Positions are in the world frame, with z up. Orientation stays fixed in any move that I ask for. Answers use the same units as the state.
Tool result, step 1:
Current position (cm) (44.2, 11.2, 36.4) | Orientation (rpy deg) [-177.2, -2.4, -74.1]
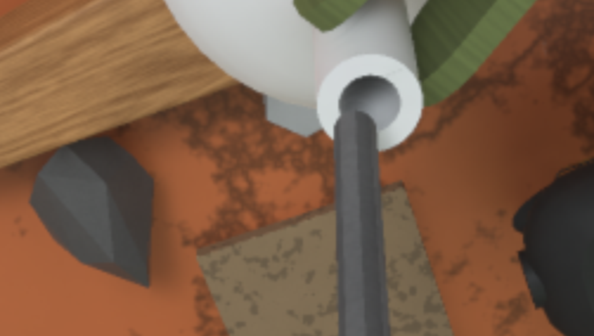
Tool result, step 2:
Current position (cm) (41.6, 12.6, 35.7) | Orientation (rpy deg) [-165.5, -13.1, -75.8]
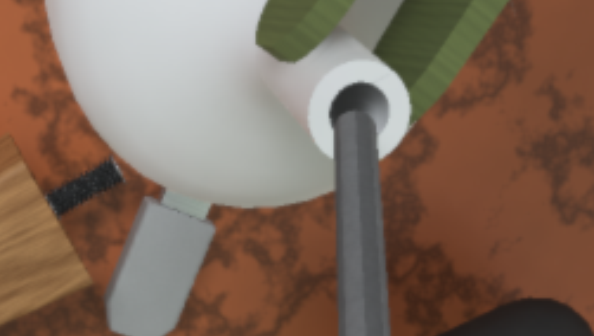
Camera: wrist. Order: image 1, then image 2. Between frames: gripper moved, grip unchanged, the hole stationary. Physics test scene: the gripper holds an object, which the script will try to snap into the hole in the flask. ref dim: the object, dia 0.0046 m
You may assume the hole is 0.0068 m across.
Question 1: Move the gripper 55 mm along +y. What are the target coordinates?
(41.6, 18.1, 35.7)
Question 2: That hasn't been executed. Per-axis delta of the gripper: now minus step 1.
(-2.6, 1.4, -0.7)
